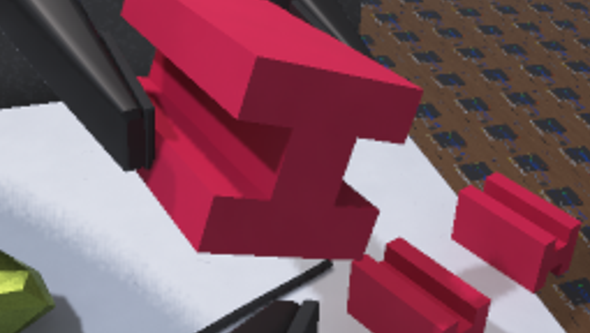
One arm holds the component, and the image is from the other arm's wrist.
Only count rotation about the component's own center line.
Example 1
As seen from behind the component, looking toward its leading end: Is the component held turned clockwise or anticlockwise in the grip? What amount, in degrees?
anticlockwise, 20 degrees
